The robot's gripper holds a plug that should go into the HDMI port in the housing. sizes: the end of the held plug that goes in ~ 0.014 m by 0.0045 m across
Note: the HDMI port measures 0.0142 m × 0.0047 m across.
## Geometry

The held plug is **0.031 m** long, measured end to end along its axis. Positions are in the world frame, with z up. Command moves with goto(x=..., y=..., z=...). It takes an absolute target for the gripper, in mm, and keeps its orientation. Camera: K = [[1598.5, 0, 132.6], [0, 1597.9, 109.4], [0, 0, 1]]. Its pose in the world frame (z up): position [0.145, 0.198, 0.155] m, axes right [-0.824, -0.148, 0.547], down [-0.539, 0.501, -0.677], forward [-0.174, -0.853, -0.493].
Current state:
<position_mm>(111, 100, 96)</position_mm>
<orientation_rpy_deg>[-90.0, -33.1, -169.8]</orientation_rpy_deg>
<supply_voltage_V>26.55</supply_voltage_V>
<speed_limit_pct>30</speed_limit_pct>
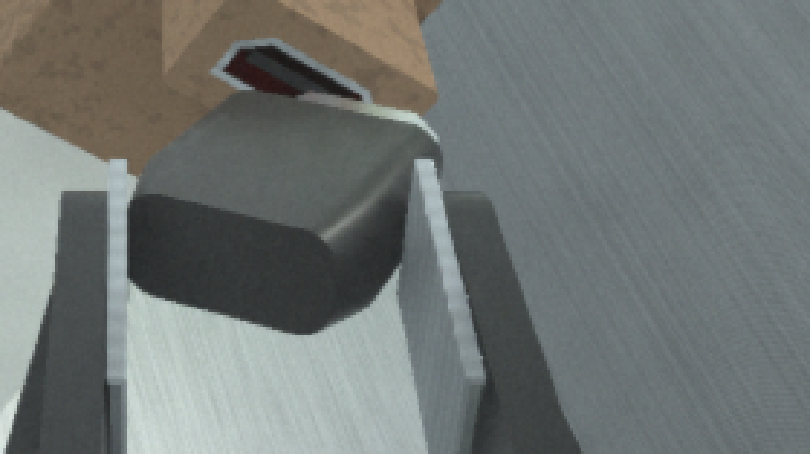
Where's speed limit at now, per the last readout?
30%
